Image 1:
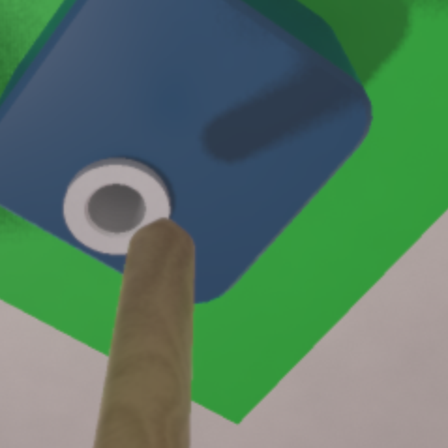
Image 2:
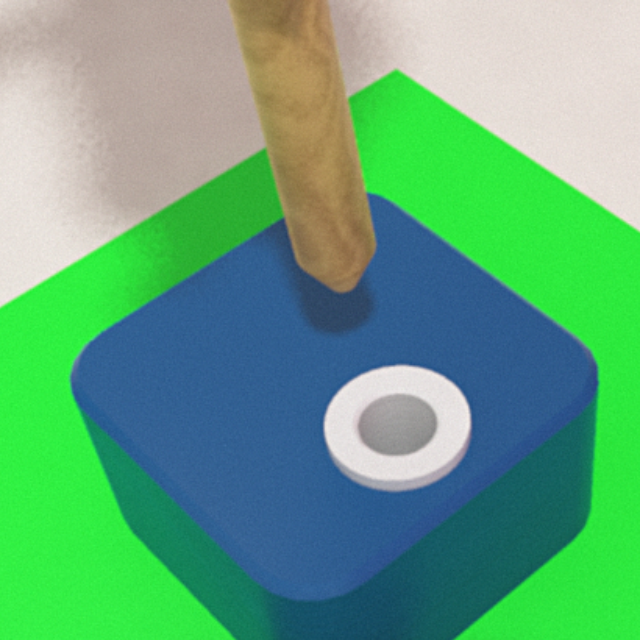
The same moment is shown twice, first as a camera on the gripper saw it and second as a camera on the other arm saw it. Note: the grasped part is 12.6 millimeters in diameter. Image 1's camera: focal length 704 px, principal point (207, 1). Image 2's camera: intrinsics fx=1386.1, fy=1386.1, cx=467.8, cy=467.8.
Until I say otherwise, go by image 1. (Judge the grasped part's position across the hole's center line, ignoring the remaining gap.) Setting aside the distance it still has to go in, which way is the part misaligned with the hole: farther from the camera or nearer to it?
Nearer

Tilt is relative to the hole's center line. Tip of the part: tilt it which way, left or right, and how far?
2° to the left

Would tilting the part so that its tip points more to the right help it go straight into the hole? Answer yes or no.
no

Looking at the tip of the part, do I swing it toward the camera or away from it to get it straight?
Toward

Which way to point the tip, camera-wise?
Toward the camera.

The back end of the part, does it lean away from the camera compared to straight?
No

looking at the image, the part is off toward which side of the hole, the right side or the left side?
the right side

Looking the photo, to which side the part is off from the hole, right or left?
Right

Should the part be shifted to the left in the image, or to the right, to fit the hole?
It should be shifted to the left.
